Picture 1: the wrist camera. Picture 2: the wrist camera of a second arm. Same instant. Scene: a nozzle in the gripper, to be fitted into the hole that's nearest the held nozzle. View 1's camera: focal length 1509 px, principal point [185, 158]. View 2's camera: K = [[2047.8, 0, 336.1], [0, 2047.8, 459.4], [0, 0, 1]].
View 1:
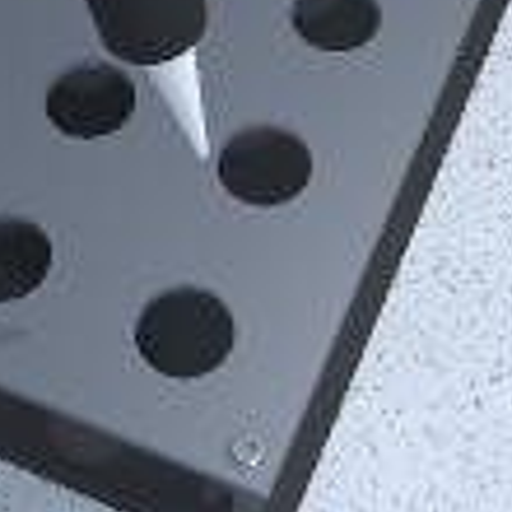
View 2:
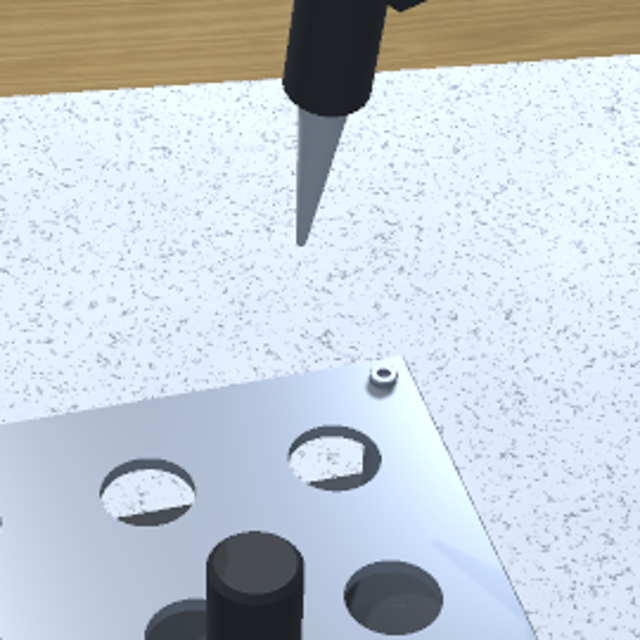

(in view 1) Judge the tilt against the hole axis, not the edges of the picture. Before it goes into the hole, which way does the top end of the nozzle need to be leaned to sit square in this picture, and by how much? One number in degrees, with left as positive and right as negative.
-9°
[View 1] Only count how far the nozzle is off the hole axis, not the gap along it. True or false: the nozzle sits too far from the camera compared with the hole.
True
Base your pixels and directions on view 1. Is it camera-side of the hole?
No.
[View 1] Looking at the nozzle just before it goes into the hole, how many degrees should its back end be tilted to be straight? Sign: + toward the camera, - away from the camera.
+2°
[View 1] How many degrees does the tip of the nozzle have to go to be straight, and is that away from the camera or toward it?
2°, away from the camera
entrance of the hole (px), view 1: [184, 330]
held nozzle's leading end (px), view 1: [202, 153]
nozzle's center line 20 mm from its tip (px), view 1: [172, 72]
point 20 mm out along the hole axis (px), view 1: [180, 279]
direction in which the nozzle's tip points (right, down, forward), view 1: [0.18, 0.48, 0.86]
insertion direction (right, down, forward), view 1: [0.03, 0.47, 0.88]
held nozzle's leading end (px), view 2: [300, 242]
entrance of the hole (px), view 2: [334, 457]
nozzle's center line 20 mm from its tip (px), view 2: [316, 146]
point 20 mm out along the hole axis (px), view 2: [340, 369]
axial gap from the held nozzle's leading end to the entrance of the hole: 46.9 mm
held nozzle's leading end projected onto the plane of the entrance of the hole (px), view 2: [291, 461]
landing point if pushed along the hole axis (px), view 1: [209, 294]
